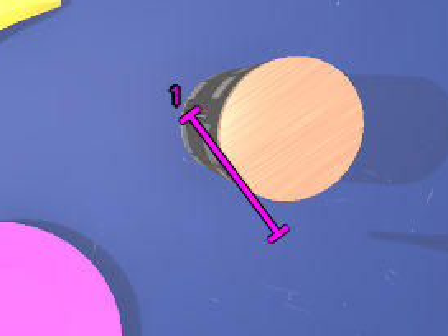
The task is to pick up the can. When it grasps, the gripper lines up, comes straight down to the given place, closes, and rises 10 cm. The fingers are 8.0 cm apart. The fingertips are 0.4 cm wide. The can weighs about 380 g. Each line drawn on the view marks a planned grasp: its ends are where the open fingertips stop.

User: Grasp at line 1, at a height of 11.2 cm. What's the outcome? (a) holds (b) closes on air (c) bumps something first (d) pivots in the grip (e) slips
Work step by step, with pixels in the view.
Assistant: Open fingertips: [189, 115] and [278, 234]
Way in: clear.
Between the pads: nothing. They close 0.2 cm short of it.
Answer: b
